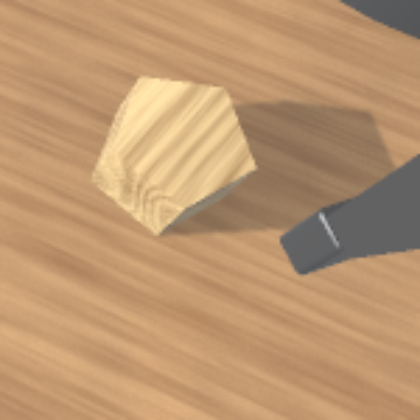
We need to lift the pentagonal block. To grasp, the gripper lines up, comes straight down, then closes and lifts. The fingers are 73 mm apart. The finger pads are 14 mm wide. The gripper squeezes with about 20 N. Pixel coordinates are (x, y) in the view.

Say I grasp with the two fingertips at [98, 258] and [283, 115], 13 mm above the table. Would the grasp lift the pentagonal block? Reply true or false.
true
